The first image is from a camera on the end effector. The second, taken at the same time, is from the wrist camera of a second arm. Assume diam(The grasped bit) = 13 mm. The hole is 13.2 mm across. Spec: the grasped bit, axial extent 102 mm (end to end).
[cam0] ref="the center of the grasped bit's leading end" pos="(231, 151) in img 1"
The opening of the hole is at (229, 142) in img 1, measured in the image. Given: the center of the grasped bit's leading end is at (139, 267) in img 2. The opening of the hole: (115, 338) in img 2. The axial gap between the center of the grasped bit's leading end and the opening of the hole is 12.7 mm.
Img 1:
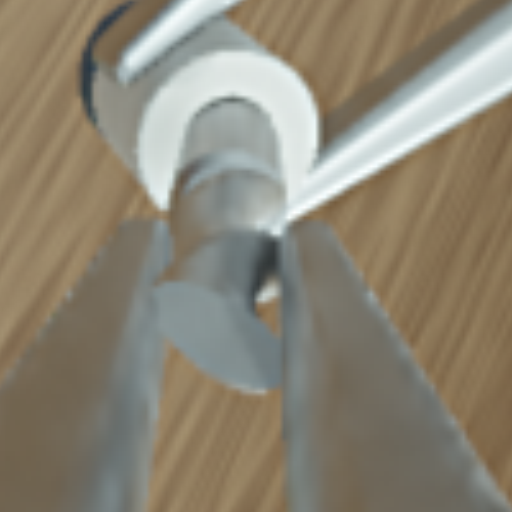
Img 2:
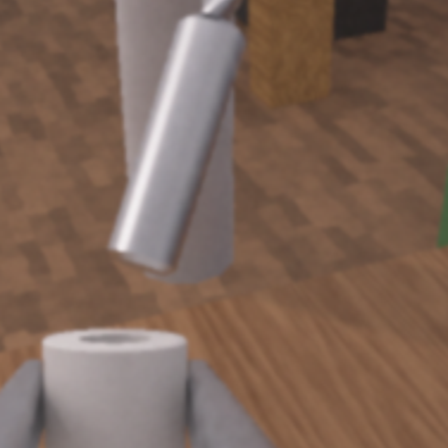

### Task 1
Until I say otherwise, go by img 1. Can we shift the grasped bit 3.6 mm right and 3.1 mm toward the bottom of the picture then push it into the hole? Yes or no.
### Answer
No. Swing the grasped bit's rear end 17 degrees right and 10 degrees toward the bottom of the picture, pivoting on its leading end. Then make that move, and slide it straight in.
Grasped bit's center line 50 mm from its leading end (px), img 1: (227, 219)
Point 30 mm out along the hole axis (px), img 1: (301, 213)
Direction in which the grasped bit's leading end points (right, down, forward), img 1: [0.00, -0.14, 0.99]
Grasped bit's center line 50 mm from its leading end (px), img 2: (220, 6)
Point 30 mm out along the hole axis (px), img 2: (114, 169)
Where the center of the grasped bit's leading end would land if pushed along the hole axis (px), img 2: (139, 337)
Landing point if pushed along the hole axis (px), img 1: (203, 123)
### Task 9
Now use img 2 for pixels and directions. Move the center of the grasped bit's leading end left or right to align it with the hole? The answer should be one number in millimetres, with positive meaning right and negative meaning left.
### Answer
-4.5
